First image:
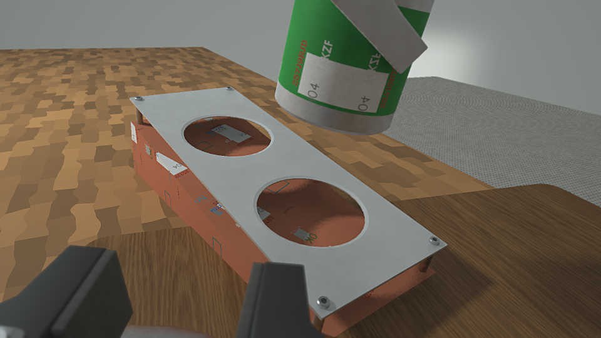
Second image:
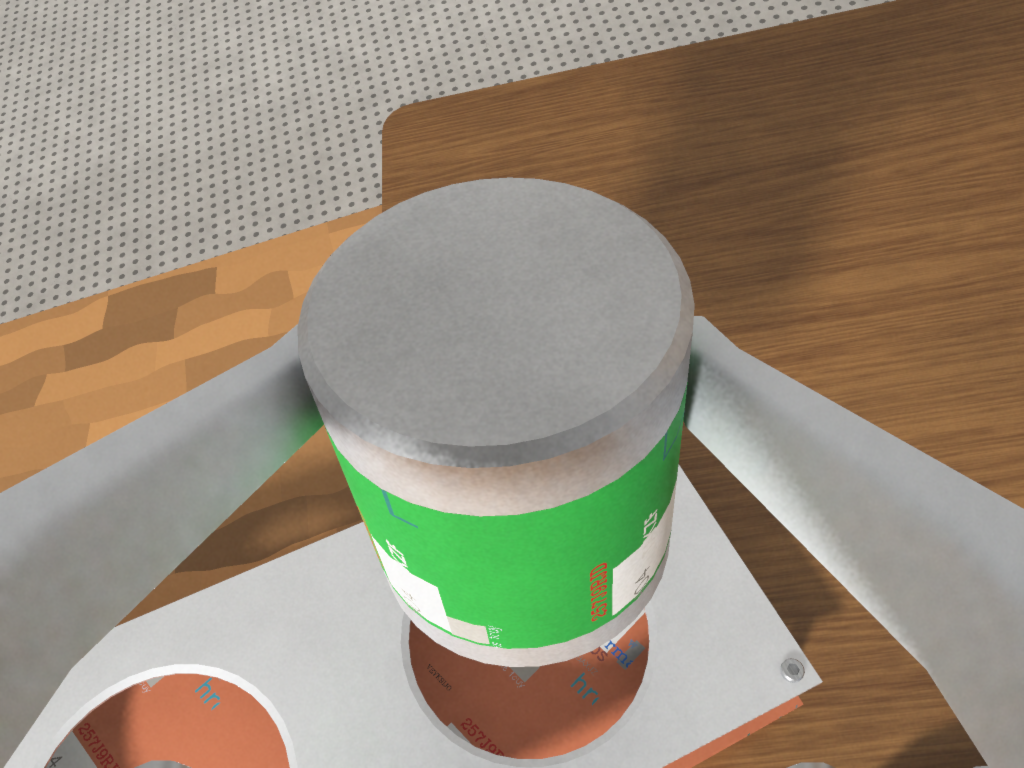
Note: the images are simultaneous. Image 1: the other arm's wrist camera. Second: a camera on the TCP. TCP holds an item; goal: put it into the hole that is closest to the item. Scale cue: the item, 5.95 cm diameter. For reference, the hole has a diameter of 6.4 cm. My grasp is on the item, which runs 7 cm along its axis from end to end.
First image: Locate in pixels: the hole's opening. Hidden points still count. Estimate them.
(311, 207)
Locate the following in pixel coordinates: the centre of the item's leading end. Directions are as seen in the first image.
(331, 111)
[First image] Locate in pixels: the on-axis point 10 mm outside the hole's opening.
(314, 193)
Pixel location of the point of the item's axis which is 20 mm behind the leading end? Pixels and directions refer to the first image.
(342, 73)
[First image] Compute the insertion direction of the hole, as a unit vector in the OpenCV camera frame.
[-0.15, 0.85, 0.50]
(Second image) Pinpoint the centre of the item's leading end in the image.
(525, 532)
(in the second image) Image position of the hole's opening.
(528, 630)
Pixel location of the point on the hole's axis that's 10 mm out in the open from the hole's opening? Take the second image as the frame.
(528, 617)
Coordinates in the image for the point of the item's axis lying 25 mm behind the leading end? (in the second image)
(515, 464)
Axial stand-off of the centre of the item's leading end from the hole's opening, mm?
61.0 mm
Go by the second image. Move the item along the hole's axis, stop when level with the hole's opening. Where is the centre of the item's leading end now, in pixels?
(528, 629)
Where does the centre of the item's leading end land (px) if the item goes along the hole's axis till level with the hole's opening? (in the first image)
(311, 207)
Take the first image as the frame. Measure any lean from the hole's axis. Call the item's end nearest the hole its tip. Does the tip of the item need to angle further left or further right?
Further right
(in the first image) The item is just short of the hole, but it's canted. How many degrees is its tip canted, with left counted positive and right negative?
+4°
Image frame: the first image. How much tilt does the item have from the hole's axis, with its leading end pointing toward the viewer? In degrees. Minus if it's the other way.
5
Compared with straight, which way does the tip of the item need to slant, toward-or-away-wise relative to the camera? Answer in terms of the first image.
Away from the camera
